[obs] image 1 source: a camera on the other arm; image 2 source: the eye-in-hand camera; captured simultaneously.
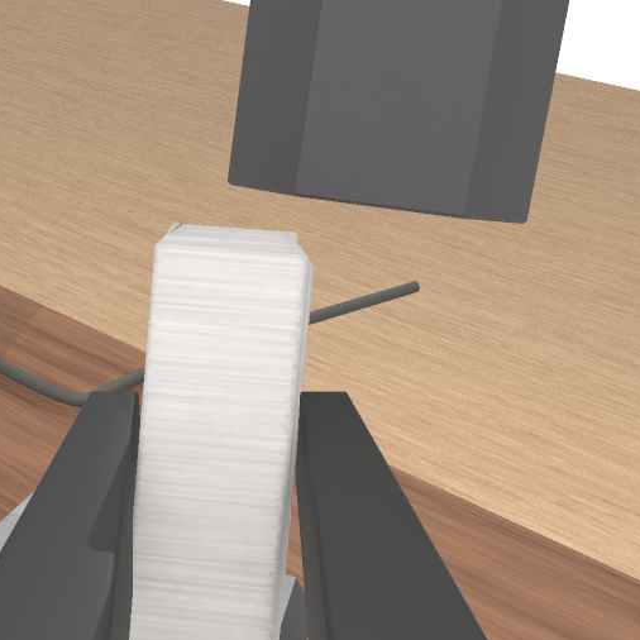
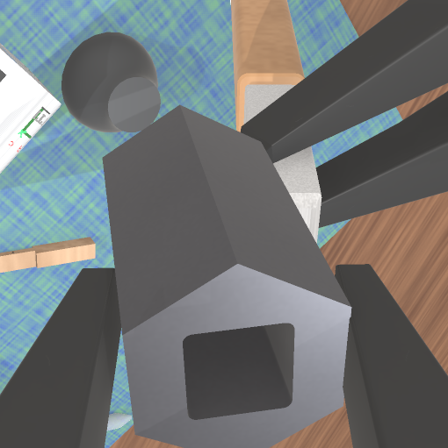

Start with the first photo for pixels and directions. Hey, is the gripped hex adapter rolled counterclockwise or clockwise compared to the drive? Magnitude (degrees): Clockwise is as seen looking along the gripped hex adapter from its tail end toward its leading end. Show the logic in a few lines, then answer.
Across its leading end, its midline runs from [236, 185] to [516, 223]
Matched to the drive, that would run from [236, 185] to [517, 223]
So it's rolled about 2° counterclockwise
Answer: 2 degrees counterclockwise
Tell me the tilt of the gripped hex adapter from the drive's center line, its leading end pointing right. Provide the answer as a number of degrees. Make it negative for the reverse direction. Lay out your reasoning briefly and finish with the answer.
Leading end at [375, 204]
10 mm back along its center line: [391, 101]
If it were straight, that would be at [384, 103]
The difference has a component of 5.3 px right
At about 10.06 px/mm, that's 5.3 / 10.06 = 0.5 mm
Its tail end leans asin(0.5 / 10) = 3° that way, so its leading end points left
Answer: -3
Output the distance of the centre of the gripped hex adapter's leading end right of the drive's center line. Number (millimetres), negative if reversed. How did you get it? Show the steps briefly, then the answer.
Leading end at [375, 204], drive at [240, 234]
Gap along the axis ≈ 6.1 mm
Pushed straight on, it lands at [369, 264]
Its miss has a component of 130.4 px right
Scale that way ≈ 10.61 px/mm
Offset = 130.4 / 10.61 = 12.3 mm
Answer: 12.3
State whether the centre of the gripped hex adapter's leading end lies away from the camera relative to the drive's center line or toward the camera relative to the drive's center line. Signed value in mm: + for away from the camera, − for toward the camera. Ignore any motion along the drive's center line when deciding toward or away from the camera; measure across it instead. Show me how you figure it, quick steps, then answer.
The first photo: leading end at [375, 204], drive at [240, 234]
The second photo: leading end at [184, 190], drive at [285, 228]
Let g be the gap along the axis, d the offset away from the first photo's camera, and s the offset to the right in the first photo
s ≈ 12.3 mm
In the first photo it looks 4.2 mm out along the axis: 0.99 g - 0.11 d + 0.01 s = 4.2
In the second photo it looks -16.2 mm across the axis (right is positive): -0.99 d + 0.11 s = -16.2
Solving: g = 6.1 mm, d = 17.7 mm
Answer: 17.7
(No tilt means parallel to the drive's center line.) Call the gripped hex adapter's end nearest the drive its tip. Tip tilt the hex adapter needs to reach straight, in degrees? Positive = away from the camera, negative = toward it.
-10°
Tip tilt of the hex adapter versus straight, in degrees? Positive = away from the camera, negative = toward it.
+10°
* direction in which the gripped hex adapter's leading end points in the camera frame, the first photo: [-0.13, 0.96, 0.25]
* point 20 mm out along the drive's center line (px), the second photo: [294, 292]
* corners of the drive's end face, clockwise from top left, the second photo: [258, 203], [316, 203], [311, 251], [256, 251]
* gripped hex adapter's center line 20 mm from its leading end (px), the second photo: [202, 248]
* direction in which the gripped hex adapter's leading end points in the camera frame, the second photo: [-0.16, -0.57, 0.81]
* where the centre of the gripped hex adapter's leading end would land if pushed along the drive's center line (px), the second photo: [185, 173]
